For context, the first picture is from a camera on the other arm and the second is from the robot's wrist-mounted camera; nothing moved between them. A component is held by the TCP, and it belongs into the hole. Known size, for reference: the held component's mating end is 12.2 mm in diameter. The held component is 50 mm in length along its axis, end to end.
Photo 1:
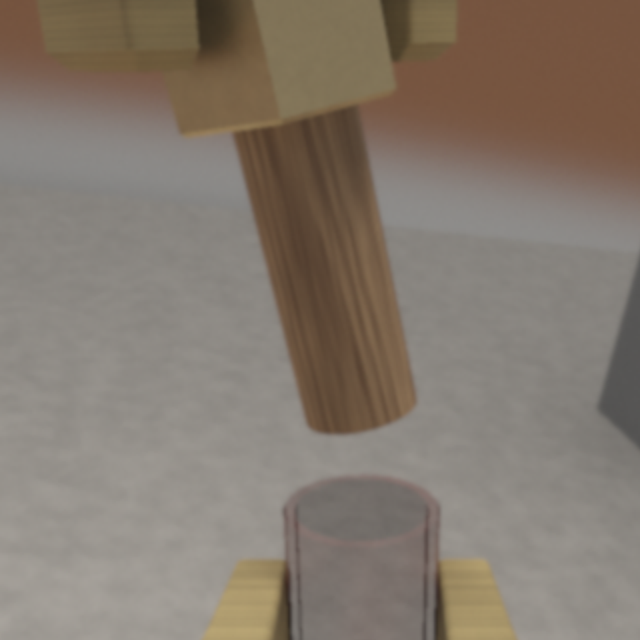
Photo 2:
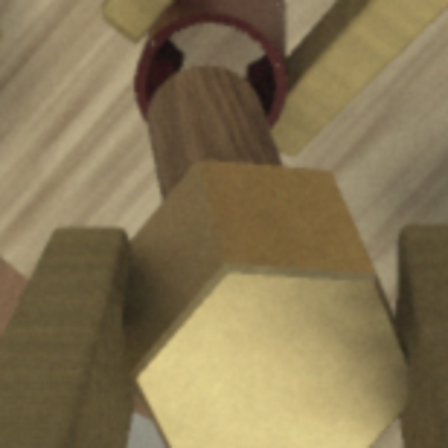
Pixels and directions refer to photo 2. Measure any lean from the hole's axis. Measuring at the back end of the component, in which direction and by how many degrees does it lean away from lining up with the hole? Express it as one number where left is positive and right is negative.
-10°

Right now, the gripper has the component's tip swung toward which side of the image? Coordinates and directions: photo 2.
Left

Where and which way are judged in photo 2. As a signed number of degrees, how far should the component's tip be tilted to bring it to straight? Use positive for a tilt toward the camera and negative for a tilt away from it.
-5°

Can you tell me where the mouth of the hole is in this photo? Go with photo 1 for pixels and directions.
[361, 508]

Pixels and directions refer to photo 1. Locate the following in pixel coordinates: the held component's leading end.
[361, 409]

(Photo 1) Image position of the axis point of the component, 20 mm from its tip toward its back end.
[319, 227]

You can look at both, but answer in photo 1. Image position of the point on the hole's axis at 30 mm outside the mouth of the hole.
[359, 242]

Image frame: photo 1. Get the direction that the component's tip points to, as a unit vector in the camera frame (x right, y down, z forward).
[0.20, 0.89, 0.41]

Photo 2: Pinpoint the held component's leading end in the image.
[204, 118]

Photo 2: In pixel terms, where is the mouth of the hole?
[210, 86]

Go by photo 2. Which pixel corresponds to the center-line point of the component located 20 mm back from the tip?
[228, 204]

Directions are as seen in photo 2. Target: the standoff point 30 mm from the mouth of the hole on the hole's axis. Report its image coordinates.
[194, 176]

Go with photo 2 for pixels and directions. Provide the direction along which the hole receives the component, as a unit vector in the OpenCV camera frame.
[0.01, -0.28, 0.96]

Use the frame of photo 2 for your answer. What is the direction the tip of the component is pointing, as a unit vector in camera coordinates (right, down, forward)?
[-0.16, -0.38, 0.91]

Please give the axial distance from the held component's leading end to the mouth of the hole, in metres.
0.012

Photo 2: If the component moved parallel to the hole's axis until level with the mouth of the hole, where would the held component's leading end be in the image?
[209, 86]

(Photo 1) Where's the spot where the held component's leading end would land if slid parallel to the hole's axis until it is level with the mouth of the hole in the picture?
[362, 508]
